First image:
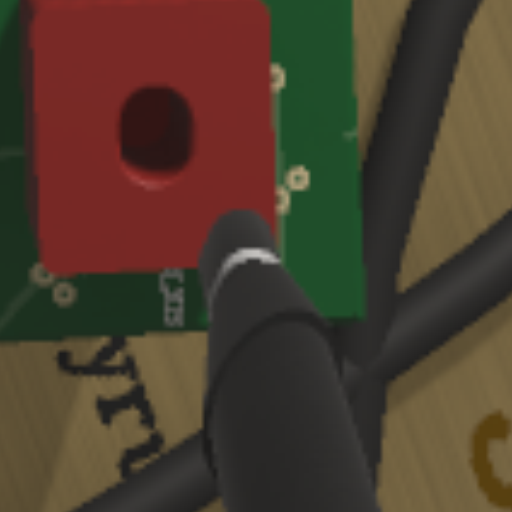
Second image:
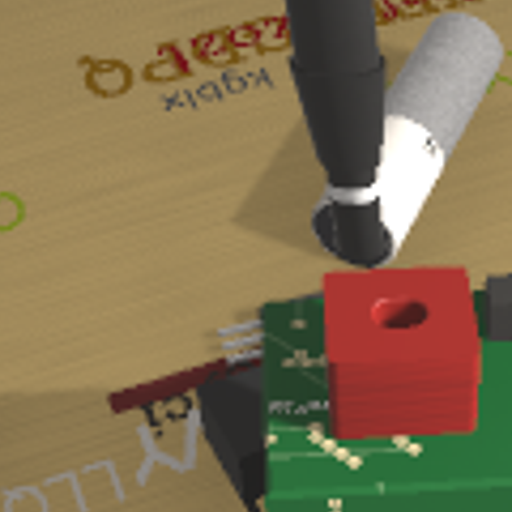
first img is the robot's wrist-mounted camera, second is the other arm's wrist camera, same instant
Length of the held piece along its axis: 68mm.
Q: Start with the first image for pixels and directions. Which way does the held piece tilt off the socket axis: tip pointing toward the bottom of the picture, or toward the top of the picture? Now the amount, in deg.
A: Up, 5 degrees

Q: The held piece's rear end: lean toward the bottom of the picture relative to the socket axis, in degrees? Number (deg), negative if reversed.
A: 5

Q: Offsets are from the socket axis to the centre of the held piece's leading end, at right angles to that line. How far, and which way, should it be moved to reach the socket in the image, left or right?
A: 3.3 mm left

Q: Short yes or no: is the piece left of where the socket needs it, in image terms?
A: No

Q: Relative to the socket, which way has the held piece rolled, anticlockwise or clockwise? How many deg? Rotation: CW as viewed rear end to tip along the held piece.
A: Clockwise, 26 degrees

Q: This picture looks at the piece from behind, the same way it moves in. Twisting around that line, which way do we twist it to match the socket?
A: Counterclockwise.

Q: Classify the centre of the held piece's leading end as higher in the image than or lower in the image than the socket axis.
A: Lower

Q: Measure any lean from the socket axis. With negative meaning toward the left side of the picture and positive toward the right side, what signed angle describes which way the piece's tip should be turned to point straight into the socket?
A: -4°

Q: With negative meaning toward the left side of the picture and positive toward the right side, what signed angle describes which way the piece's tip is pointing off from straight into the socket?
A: +4°

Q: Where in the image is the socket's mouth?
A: [155, 136]

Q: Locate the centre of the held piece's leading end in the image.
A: [235, 250]

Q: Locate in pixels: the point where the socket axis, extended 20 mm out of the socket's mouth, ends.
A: [198, 212]

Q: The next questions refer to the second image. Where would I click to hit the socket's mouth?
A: [399, 312]

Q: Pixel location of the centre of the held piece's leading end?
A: [361, 249]

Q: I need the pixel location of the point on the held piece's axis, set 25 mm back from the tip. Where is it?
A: [333, 32]

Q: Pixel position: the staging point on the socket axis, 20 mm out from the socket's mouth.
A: [400, 165]

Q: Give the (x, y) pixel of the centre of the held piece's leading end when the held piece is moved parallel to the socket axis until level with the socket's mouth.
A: [362, 333]

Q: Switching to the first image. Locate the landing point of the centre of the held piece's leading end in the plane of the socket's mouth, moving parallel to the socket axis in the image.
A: [207, 202]

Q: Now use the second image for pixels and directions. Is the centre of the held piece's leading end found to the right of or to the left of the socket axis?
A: Left

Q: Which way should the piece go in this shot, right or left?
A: It should go right.
